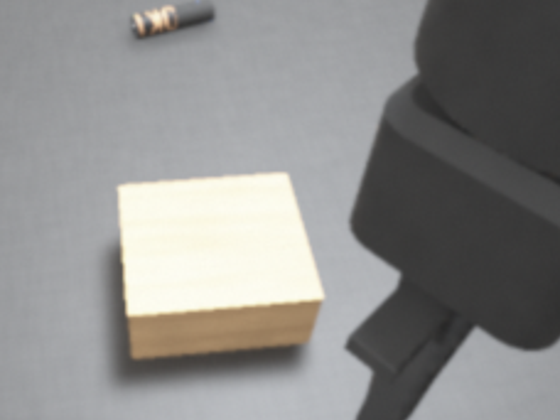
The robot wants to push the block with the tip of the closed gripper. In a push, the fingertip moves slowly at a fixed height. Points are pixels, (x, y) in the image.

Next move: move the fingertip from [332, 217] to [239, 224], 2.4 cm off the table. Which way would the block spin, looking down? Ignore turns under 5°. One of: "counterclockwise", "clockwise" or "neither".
counterclockwise
